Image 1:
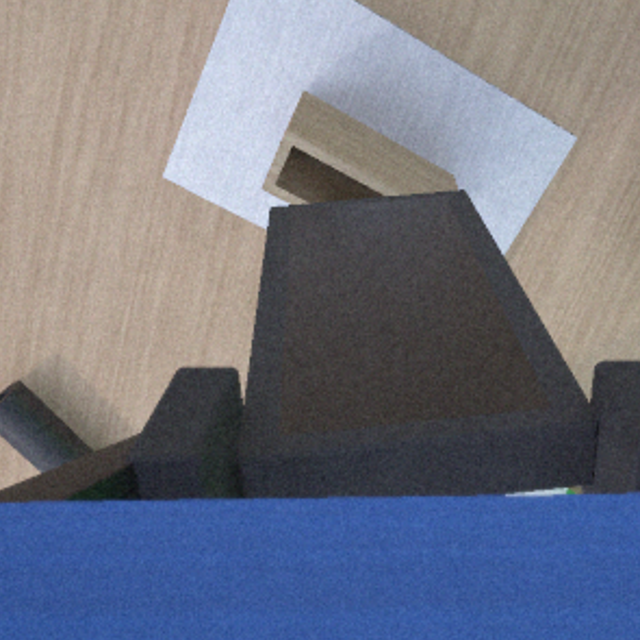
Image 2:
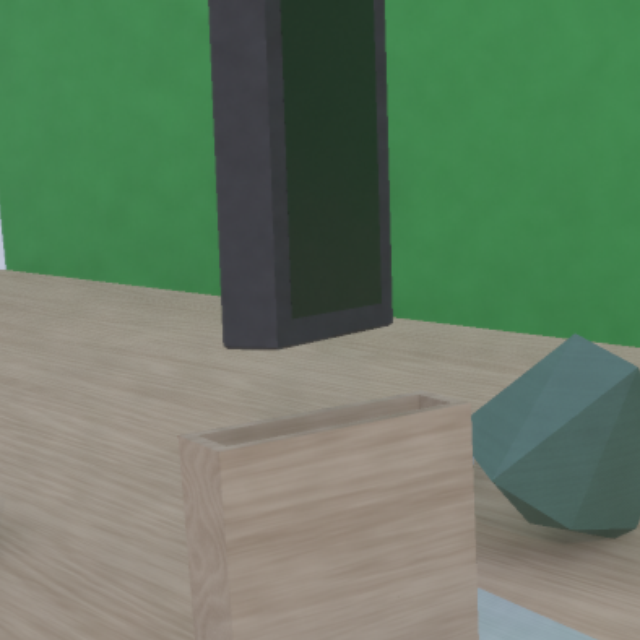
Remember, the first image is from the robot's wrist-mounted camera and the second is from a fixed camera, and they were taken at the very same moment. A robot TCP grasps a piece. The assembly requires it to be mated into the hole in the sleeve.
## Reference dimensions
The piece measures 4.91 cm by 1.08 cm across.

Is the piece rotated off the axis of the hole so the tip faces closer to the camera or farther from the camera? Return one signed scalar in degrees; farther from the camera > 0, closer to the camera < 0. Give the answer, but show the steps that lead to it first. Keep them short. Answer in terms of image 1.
If it were straight, the piece would be seen about 17° from end-on
It's seen about 17° from end-on
Its tail end leans 17 - 17 = 0°
So: 0

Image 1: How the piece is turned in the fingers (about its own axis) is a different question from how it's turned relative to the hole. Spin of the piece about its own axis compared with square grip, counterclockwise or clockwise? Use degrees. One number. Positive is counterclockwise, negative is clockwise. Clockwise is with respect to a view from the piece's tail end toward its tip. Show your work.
Across its tip, its midline runs from (275, 227) to (462, 210)
Square in the fingers, that would run from (275, 223) to (462, 214)
So it's rolled about 3° counterclockwise
So: +3

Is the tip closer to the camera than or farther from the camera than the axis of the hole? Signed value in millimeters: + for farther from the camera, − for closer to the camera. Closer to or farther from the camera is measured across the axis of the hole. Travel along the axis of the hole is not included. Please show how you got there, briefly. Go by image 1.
Image 1: tip at (369, 218), hole at (367, 210)
Image 2: tip at (315, 336), hole at (329, 418)
Let g be the gap along the axis, d the offset away from image 1's camera, and s the offset to the right in image 1
s ≈ 0.7 mm
In image 1 it looks 2.0 mm out along the axis: 0.29 g + 0.96 d = 2.0
In image 2 it looks 15.8 mm out along the axis: 0.98 g - 0.12 d + 0.18 s = 15.8
Solving: g = 15.7 mm, d = -2.7 mm
So: -2.7

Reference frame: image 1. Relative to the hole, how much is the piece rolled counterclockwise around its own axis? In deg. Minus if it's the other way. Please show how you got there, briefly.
Across its tip, its midline runs from (275, 227) to (462, 210)
Matched to the hole, that would run from (283, 174) to (450, 260)
So it's rolled about 32° counterclockwise
So: +32

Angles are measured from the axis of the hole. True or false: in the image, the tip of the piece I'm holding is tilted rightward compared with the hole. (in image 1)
False
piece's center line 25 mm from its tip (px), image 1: (376, 251)
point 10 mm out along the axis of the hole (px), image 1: (367, 222)
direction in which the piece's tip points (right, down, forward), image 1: [-0.11, -0.54, 0.84]
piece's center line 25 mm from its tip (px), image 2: (310, 204)
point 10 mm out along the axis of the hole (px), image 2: (326, 367)
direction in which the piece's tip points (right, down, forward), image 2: [0.02, 0.99, 0.14]
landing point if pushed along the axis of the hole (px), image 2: (319, 416)
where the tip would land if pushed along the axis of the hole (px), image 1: (370, 200)

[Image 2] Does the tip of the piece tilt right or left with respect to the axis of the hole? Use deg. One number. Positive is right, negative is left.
-1

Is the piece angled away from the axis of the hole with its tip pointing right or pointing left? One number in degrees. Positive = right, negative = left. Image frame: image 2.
-1

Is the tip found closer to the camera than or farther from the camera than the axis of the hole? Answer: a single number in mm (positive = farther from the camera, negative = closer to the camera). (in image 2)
+2.1

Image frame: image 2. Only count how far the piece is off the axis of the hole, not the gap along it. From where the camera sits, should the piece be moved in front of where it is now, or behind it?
in front
